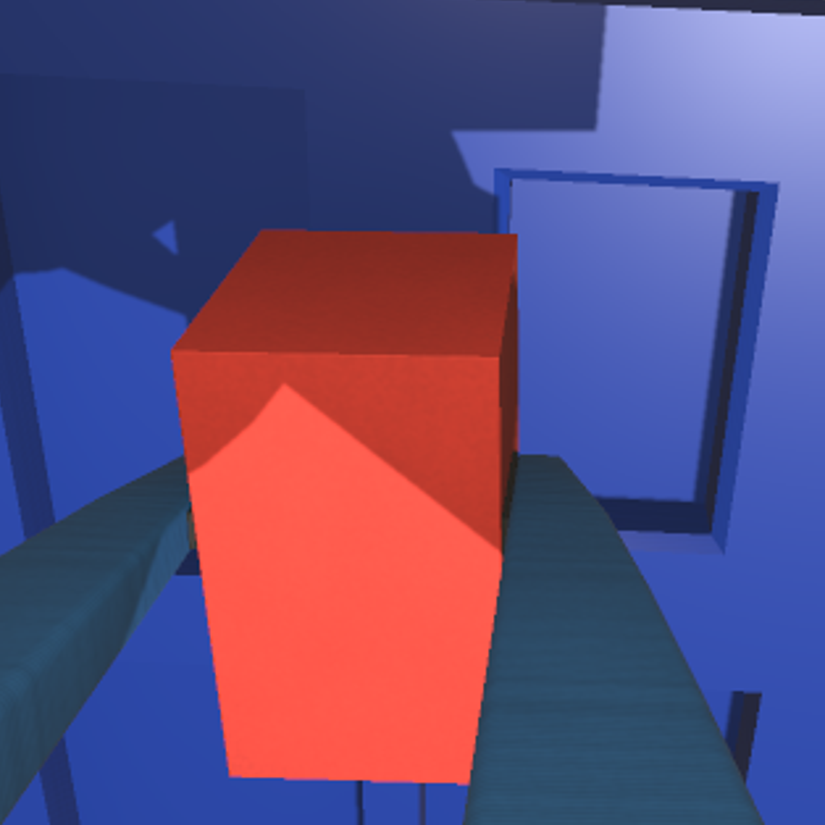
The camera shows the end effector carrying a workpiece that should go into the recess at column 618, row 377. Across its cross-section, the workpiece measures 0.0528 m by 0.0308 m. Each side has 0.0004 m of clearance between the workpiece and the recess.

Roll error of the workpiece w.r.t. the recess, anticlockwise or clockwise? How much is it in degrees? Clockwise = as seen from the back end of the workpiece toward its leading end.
Anticlockwise, 3 degrees
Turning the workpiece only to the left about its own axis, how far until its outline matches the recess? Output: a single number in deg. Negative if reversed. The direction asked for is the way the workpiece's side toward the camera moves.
-3
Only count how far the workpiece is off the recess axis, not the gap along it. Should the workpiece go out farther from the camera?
No
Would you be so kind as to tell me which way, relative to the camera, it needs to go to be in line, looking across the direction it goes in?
Toward the camera
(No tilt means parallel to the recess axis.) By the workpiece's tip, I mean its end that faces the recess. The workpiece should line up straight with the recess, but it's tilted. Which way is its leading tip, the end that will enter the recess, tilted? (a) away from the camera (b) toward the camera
a
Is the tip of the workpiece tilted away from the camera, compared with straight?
Yes
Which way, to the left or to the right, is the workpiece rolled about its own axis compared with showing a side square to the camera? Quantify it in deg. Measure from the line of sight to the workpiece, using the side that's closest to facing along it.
Left, 17 degrees
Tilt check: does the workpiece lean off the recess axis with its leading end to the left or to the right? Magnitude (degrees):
Right, 1 degree
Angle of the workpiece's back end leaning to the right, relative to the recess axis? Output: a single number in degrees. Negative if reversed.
-1
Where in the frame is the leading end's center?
(399, 424)
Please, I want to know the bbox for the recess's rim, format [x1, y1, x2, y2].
[496, 184, 761, 543]
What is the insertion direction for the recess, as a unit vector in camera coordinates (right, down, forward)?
[0.02, -0.45, 0.89]
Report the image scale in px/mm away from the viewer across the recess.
6.5
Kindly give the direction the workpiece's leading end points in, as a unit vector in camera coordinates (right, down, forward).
[0.04, -0.41, 0.91]
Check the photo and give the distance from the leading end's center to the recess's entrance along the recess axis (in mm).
9.8 mm
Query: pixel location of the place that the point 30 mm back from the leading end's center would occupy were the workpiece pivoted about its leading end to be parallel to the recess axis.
(364, 571)
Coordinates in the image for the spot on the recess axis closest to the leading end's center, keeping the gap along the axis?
(622, 414)
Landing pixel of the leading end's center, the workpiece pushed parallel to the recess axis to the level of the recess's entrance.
(408, 387)
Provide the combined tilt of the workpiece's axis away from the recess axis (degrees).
3 degrees
